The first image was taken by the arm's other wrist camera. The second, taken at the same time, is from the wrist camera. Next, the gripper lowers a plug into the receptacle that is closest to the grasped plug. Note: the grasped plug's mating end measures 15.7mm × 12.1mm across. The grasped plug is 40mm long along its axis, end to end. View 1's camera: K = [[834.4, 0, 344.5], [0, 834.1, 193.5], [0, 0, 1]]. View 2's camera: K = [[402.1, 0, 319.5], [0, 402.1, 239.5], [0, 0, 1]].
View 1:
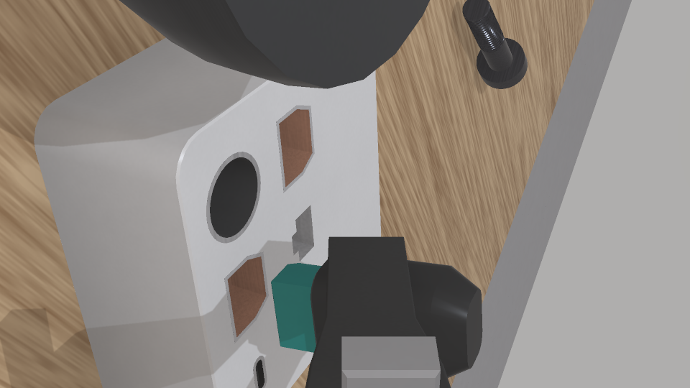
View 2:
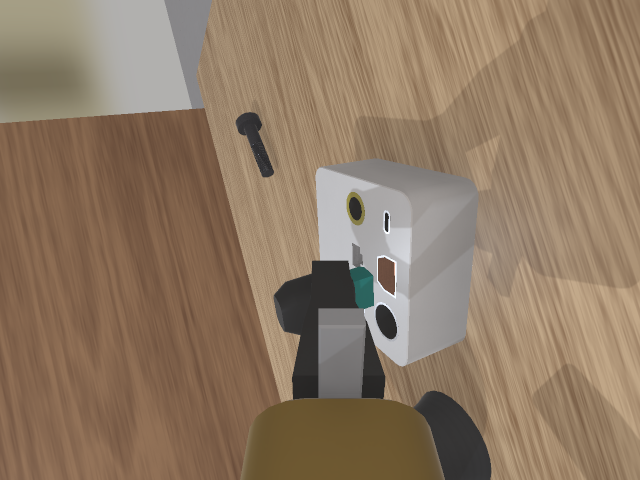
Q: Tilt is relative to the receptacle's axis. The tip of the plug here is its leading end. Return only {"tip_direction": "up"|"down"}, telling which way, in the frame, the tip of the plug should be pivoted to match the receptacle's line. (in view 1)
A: {"tip_direction": "up"}
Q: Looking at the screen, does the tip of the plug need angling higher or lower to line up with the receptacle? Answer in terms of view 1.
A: Higher
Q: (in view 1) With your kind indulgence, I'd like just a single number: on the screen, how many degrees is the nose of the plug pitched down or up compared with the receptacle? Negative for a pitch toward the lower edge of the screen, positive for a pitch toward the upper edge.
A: -7.4°
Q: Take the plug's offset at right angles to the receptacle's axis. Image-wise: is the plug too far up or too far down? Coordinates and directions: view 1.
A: Too far up
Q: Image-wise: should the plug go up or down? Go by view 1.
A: Down
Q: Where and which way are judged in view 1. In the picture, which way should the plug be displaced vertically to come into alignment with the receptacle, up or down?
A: Down
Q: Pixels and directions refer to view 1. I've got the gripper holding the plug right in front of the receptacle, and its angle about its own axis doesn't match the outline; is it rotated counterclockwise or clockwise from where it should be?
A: It's rotated 6.2° clockwise from where it should be.
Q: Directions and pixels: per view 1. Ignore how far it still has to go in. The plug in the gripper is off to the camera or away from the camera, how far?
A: To the camera, 1.0 mm.
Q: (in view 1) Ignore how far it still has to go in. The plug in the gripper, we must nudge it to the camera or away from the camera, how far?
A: Away from the camera, 1.0 mm.
